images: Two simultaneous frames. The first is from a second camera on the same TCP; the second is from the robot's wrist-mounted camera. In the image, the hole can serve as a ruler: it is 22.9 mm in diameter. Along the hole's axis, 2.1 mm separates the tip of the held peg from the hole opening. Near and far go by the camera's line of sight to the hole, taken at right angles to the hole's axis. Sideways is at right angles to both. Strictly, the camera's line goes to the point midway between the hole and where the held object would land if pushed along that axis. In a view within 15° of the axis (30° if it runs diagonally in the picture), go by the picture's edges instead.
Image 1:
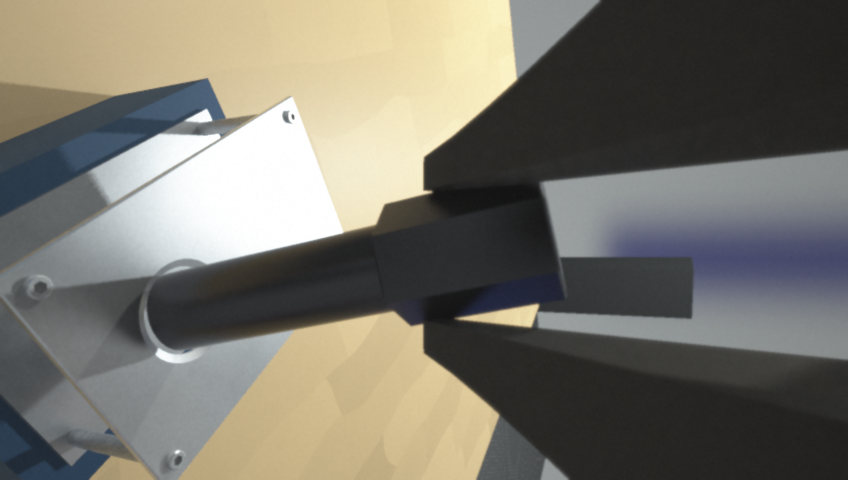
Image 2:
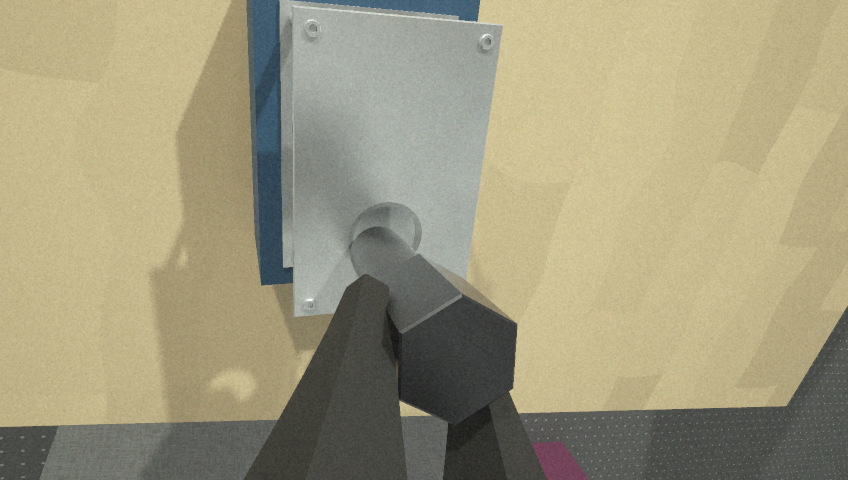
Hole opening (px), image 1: [187, 310]
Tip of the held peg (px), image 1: [173, 312]
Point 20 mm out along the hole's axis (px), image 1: [246, 313]
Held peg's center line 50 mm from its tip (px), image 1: [357, 273]
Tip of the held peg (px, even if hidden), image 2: [377, 252]
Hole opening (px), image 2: [385, 237]
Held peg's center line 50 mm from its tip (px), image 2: [408, 294]
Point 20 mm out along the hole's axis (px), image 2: [401, 263]
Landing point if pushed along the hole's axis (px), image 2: [375, 250]
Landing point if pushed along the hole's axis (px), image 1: [167, 312]

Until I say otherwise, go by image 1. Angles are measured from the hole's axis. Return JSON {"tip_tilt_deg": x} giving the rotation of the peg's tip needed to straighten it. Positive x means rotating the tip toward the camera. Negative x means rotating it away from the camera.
{"tip_tilt_deg": -6}

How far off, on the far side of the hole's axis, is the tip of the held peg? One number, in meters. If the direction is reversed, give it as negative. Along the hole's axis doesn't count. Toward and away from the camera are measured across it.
-0.0058

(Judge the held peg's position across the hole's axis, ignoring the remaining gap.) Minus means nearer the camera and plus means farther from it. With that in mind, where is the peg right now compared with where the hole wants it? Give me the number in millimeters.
-5.8 mm

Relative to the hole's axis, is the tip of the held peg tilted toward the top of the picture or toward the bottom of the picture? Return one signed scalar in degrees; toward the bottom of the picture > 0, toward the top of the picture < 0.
13

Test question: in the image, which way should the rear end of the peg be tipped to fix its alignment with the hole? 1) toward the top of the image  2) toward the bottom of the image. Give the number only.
2

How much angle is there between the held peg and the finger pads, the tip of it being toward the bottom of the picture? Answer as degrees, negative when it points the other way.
12

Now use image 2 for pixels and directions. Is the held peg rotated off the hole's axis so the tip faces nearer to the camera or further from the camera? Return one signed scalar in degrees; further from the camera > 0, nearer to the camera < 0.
14

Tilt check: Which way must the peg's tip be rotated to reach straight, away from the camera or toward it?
The tip must be rotated 14° toward the camera.

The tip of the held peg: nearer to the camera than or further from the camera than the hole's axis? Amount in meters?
Further, 0.0023 m
